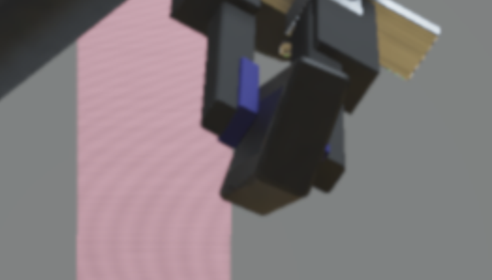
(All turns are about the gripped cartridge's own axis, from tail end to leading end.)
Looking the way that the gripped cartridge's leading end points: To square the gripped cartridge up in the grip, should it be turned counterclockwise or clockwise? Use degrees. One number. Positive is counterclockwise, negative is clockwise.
4.6
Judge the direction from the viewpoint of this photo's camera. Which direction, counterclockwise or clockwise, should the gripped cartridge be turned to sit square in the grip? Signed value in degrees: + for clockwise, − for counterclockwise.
4.6
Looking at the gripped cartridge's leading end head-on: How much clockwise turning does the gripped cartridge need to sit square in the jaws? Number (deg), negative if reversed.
4.6
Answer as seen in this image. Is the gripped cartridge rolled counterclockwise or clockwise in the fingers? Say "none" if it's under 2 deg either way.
counterclockwise
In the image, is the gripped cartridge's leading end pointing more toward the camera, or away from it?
toward
